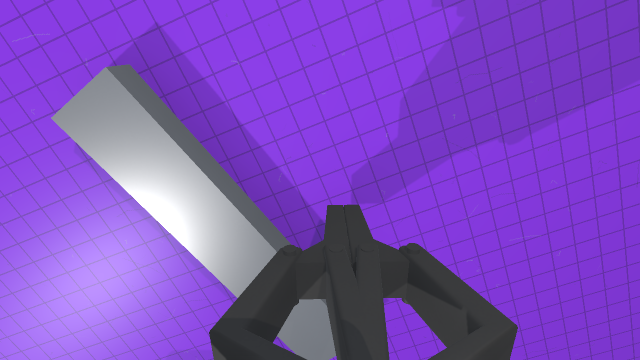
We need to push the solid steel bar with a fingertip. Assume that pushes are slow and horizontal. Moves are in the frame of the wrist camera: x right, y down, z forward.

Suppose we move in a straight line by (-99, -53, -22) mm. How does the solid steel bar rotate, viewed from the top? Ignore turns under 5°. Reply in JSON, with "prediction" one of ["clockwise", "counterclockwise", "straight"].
{"prediction": "counterclockwise"}
